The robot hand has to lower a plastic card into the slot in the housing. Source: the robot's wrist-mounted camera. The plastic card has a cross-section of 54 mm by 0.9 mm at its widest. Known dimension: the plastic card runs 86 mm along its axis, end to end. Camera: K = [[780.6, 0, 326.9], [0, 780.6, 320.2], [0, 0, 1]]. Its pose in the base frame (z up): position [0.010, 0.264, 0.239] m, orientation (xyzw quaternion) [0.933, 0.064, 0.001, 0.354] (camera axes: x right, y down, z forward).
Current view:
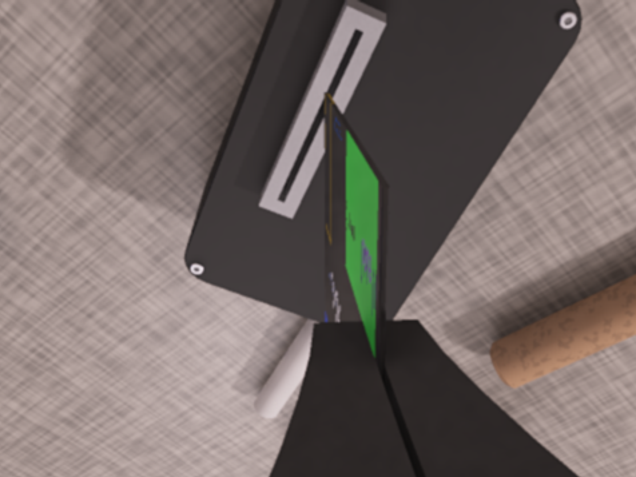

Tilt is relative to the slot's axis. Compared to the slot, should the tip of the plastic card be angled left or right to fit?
Right.

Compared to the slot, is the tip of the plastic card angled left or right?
Left.

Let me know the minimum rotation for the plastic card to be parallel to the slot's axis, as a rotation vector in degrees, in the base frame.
[19, -5, 0]

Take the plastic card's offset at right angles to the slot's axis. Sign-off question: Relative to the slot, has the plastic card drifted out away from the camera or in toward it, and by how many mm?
In toward the camera, 2.8 mm

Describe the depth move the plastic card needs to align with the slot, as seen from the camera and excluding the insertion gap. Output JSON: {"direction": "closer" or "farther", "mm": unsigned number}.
{"direction": "farther", "mm": 2.8}

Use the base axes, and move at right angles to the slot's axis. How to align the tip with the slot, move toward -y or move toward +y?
-y

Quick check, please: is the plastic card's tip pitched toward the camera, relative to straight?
No

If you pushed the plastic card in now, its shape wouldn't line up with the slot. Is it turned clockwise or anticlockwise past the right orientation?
It's turned anticlockwise past it.

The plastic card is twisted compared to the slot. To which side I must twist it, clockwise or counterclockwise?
Clockwise

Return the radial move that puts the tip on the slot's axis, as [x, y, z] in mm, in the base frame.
[-4.5, -2.9, 0.0]

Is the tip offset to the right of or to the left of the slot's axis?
Right

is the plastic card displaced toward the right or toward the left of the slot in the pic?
toward the right
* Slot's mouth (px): (317, 122)
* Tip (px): (326, 217)
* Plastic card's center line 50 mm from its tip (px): (349, 299)
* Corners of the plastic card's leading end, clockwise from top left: (324, 99), (328, 98), (328, 323), (325, 323)
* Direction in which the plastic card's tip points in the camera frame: [-0.08, -0.39, 0.92]
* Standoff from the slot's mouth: 49.2 mm
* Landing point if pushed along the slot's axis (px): (334, 115)
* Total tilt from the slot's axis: 20°
